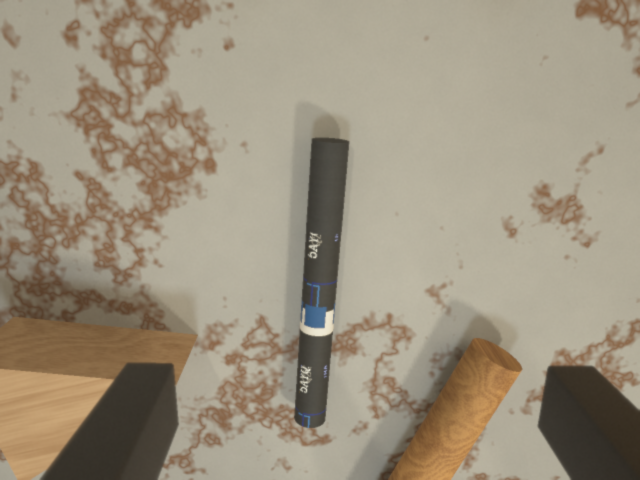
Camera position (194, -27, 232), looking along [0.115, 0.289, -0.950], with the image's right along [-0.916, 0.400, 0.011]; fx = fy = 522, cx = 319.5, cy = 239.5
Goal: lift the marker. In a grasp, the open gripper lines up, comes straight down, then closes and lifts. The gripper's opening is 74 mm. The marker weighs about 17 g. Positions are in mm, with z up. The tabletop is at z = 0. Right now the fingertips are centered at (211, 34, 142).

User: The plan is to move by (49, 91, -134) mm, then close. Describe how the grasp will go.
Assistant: It's held firmly, and lifts cleanly.

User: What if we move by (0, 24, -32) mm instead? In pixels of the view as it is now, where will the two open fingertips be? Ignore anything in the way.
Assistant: (248, 395) and (518, 396)

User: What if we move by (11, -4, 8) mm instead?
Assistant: (104, 426) and (500, 428)

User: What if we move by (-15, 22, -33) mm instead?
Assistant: (296, 367) and (568, 369)

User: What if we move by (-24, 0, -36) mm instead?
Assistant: (292, 281) and (574, 284)

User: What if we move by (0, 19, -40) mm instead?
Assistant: (244, 365) and (502, 366)
